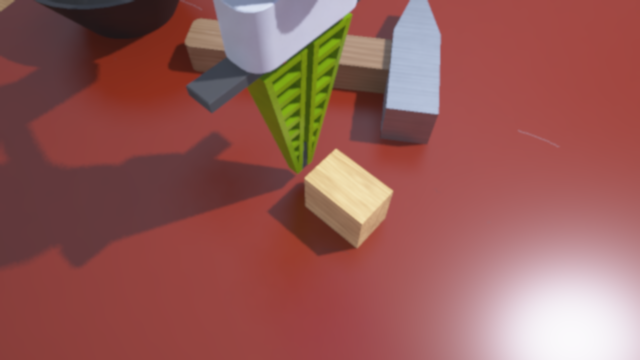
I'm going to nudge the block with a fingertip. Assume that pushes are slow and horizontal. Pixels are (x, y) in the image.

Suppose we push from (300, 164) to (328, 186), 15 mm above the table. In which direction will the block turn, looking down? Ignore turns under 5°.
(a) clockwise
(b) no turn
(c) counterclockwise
b
